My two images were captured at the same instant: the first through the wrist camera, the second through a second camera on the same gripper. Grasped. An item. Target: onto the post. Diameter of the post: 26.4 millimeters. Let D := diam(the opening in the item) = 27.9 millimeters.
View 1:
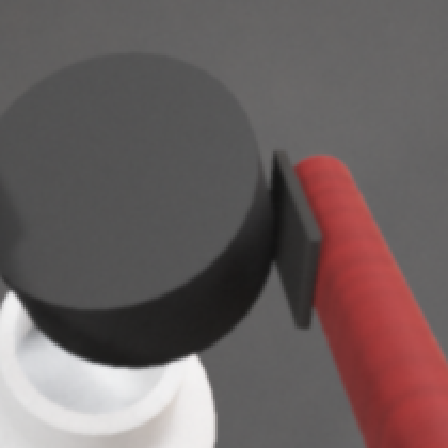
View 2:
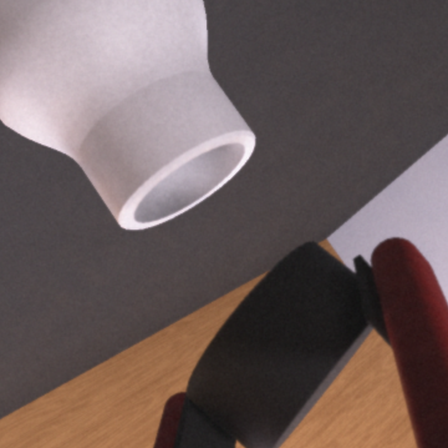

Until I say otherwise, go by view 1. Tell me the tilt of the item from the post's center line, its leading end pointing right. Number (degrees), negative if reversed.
16.6

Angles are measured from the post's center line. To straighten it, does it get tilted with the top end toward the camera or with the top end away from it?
Top away

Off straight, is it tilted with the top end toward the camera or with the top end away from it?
Top toward

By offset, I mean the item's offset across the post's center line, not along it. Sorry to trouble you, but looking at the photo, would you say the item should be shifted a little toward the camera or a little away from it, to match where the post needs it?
toward

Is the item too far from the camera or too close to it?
Too far from the camera, by 2 mm.

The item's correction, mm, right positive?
-5 mm

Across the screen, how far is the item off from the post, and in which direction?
5 mm to the right
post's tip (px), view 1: (93, 335)
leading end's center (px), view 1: (141, 239)
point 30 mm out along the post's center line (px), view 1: (104, 220)
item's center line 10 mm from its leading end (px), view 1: (121, 197)
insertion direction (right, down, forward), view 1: [-0.02, 0.66, 0.75]
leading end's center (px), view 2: (253, 318)
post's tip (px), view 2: (191, 184)
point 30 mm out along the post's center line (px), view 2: (295, 335)
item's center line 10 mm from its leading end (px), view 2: (300, 357)
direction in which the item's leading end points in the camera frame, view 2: [-0.77, -0.60, 0.21]
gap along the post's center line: 24 mm
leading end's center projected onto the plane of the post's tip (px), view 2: (173, 201)
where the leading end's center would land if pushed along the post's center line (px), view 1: (127, 327)

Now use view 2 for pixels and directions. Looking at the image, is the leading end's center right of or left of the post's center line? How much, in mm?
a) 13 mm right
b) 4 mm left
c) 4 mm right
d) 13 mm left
b

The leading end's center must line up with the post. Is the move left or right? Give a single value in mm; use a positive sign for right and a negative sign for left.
4
